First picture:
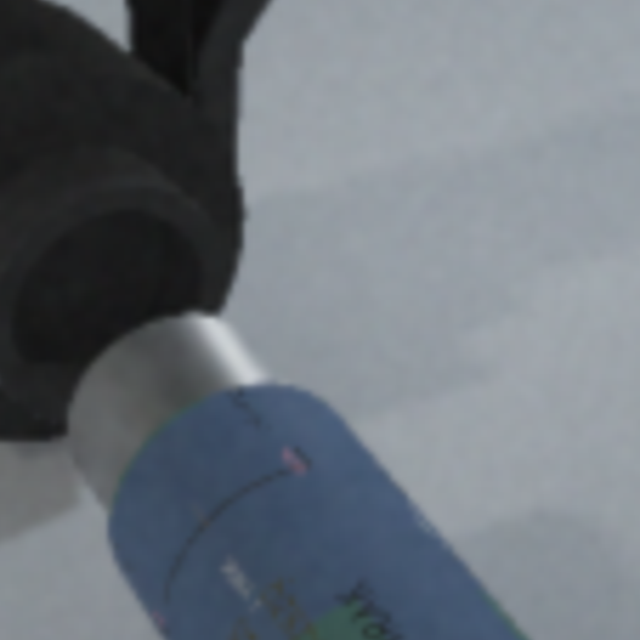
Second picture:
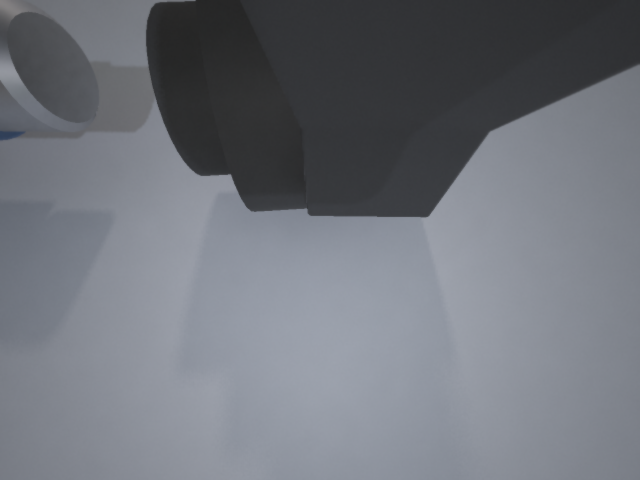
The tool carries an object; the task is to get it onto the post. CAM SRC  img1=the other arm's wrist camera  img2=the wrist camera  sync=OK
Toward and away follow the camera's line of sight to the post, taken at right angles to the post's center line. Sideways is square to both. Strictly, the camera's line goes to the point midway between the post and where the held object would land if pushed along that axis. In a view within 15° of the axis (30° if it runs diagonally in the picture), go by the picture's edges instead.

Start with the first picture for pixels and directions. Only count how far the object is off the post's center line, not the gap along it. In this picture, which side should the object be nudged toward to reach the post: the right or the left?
It should be nudged toward the left.

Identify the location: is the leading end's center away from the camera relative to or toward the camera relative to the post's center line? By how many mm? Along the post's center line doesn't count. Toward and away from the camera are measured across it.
away, 5.2 mm

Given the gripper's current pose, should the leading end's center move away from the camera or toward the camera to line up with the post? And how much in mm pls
toward, 5.2 mm
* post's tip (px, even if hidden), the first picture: (162, 402)
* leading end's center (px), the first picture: (108, 307)
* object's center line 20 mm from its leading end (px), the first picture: (41, 239)
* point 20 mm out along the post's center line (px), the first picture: (100, 318)
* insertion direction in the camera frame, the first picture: [0.35, 0.54, -0.77]
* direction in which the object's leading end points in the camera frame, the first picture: [0.44, 0.51, -0.74]
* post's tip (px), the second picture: (61, 72)
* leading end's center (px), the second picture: (189, 100)
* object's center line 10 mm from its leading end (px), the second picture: (234, 99)
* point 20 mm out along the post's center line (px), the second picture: (150, 73)
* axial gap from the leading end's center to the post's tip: 28.0 mm
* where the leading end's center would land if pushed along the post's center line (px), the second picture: (67, 99)
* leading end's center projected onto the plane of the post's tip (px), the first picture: (194, 422)

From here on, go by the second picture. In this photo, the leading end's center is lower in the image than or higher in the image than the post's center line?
lower
